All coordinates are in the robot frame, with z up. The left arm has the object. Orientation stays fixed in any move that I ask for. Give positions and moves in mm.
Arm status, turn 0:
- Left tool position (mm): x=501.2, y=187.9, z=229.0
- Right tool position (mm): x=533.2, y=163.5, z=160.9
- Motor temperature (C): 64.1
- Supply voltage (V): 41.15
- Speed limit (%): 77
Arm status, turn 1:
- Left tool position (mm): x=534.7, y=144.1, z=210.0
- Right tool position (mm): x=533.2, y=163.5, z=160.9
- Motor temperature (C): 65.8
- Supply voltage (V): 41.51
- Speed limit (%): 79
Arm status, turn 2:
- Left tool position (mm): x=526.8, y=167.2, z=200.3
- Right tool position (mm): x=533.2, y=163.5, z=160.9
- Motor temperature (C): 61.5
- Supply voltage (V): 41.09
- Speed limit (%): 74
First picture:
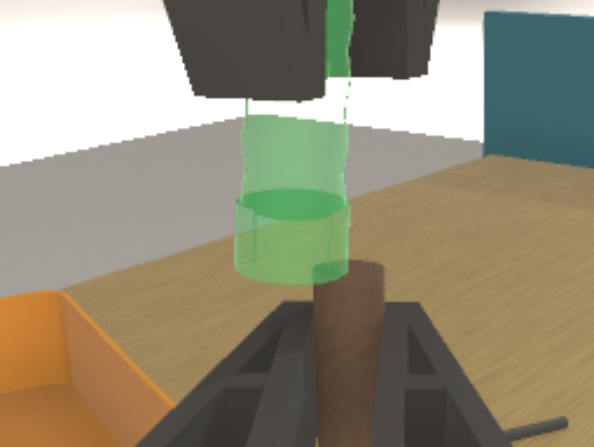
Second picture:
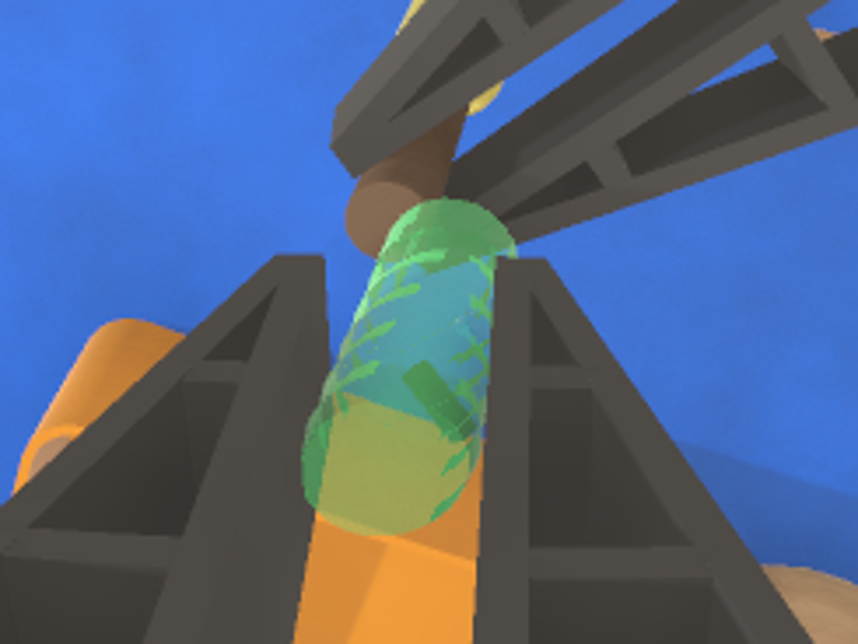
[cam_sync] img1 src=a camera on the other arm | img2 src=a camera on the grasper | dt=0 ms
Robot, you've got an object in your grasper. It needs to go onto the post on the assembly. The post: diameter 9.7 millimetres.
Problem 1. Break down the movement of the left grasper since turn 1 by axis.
x=-7.9, y=23.1, z=-9.7

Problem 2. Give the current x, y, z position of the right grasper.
x=533.2, y=163.5, z=160.9
